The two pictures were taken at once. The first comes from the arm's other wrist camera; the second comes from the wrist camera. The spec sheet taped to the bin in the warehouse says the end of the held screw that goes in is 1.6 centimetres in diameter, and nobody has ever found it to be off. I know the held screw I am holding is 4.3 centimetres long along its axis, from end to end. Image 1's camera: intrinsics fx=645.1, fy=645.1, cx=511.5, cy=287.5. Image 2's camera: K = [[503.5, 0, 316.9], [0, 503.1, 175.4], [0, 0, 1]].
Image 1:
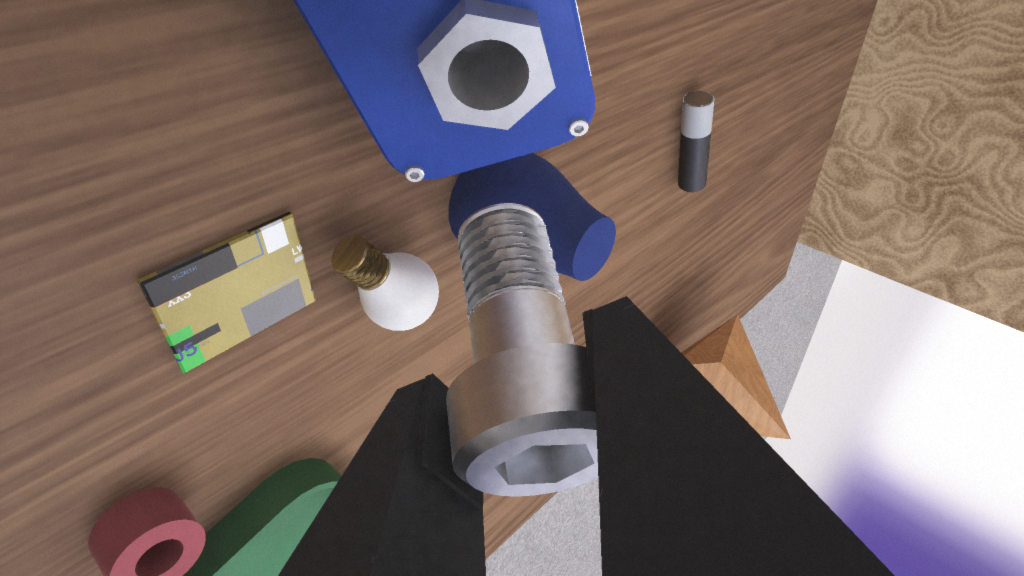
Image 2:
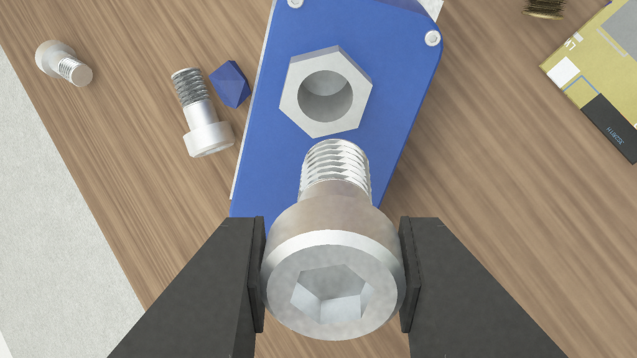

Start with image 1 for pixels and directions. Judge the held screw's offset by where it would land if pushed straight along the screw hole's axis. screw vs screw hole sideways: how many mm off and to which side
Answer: 1 mm, left

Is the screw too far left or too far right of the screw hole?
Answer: left

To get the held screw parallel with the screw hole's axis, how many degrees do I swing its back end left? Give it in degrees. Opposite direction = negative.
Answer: 3

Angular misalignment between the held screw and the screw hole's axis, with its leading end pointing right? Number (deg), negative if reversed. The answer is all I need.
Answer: -3

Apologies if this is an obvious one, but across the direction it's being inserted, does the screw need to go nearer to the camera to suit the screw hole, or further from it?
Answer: nearer

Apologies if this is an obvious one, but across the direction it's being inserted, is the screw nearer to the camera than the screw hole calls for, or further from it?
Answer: further

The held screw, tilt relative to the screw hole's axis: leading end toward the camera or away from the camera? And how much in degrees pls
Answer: 1 degree away
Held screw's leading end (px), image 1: [501, 233]
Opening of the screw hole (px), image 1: [488, 76]
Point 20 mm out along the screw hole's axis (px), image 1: [497, 138]
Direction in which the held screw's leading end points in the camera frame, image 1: [-0.15, -0.78, 0.61]
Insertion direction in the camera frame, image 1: [-0.10, -0.79, 0.60]
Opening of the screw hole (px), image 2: [325, 97]
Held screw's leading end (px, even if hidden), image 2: [335, 166]
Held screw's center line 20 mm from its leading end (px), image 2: [334, 215]
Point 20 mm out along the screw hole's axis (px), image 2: [326, 125]
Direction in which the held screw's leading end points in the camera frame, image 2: [0.05, -0.51, 0.86]
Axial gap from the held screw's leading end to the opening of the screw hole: 0.043 m
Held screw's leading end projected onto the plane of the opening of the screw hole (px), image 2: [331, 95]
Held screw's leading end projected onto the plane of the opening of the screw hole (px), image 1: [482, 83]

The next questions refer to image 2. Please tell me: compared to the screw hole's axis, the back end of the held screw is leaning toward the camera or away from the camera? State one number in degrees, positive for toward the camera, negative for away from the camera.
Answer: 1
